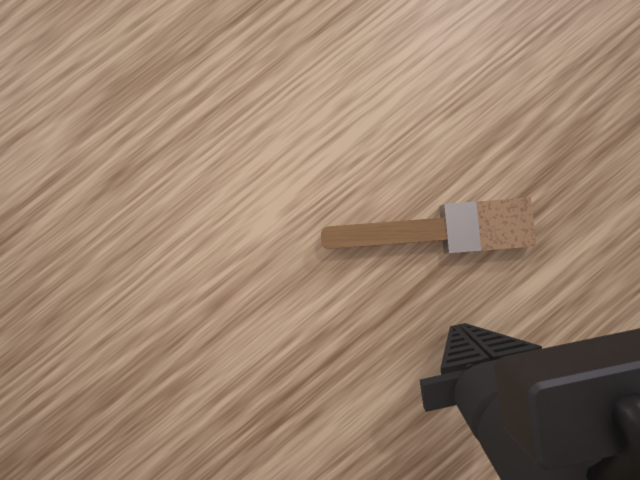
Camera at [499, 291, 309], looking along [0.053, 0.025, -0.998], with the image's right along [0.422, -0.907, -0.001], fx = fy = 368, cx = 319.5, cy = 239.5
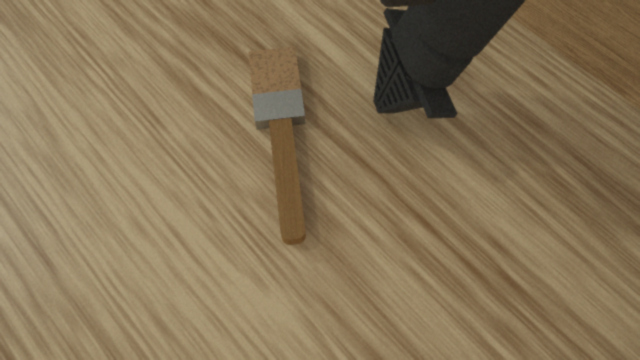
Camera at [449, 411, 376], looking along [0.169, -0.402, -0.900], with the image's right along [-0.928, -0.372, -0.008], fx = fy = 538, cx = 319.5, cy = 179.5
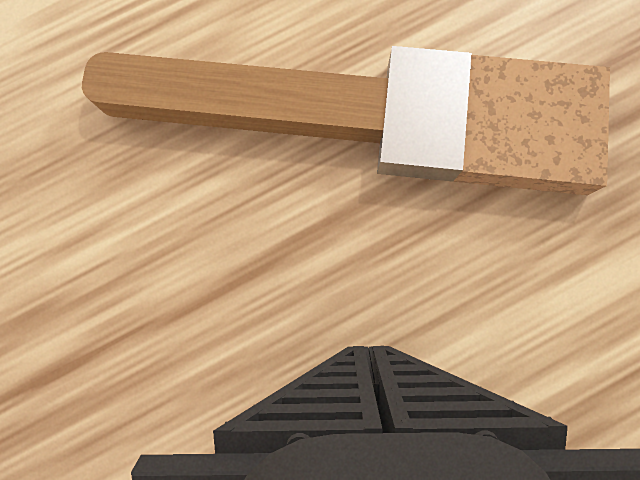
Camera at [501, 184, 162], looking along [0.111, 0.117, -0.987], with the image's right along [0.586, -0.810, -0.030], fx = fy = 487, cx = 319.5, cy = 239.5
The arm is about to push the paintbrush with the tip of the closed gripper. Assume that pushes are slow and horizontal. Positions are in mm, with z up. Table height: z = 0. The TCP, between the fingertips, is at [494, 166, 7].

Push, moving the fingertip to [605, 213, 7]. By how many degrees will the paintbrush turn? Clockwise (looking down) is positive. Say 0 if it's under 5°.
-34

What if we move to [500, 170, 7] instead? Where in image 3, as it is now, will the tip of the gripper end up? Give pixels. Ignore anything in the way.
[368, 345]
